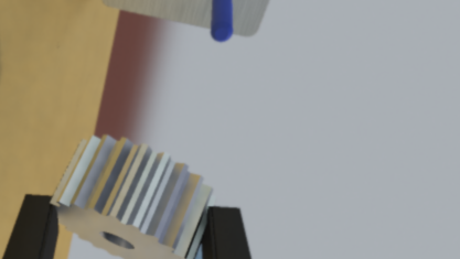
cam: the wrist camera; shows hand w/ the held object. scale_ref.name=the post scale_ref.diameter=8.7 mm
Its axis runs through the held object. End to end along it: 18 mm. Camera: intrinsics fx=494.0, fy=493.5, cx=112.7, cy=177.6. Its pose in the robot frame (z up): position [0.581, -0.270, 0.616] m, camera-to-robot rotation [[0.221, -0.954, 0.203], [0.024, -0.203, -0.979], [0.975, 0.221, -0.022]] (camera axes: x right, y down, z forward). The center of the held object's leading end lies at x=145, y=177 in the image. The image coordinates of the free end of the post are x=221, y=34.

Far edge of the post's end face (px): x=220, y=40
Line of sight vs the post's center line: 25.7°
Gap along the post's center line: 88.0 mm
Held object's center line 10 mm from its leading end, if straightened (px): x=140, y=204
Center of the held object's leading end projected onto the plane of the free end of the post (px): x=172, y=27
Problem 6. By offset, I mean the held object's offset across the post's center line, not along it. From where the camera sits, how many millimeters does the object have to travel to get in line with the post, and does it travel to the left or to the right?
19.2 mm, to the right
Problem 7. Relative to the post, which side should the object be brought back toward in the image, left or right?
Right
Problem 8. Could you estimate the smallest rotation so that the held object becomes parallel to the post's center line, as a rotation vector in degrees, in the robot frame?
[7, 10, -26]
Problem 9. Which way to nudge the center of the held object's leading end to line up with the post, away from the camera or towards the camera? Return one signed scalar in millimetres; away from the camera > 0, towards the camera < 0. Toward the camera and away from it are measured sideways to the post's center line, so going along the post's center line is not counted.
1.5
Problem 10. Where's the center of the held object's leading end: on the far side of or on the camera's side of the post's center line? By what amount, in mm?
1.5 mm to the camera's side
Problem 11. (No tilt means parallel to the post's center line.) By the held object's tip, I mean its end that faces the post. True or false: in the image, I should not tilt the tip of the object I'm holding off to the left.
False
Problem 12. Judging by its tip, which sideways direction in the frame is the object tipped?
Right
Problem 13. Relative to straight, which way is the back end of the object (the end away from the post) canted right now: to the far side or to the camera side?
Far side
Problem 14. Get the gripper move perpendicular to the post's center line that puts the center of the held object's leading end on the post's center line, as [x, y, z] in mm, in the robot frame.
[1.0, 1.5, 19.1]
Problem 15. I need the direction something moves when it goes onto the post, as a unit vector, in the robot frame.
[0.82, -0.57, 0.00]
